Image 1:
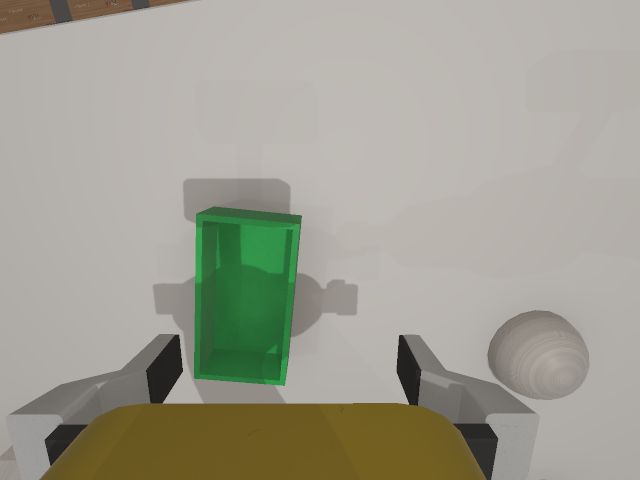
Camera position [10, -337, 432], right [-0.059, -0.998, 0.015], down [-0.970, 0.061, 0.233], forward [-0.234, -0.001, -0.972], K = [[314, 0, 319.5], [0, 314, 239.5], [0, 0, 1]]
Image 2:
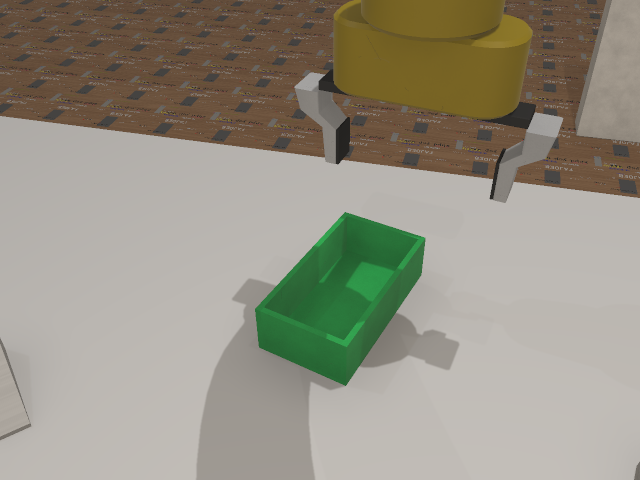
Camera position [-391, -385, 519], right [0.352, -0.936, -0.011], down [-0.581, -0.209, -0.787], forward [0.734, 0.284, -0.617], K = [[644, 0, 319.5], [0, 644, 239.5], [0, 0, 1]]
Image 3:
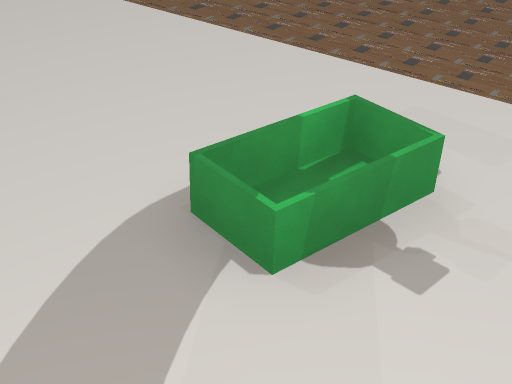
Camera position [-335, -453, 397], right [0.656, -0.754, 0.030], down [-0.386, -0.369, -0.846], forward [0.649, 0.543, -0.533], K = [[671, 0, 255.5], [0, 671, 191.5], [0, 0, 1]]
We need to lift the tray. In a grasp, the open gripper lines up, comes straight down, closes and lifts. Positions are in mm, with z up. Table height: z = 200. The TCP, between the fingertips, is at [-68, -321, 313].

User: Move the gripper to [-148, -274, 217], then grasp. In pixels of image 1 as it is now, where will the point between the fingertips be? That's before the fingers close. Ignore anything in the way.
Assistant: [247, 375]

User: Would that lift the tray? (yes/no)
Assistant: no

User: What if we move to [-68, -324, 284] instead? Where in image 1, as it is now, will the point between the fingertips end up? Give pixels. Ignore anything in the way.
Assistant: [300, 319]

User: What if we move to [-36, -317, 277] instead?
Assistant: [282, 258]
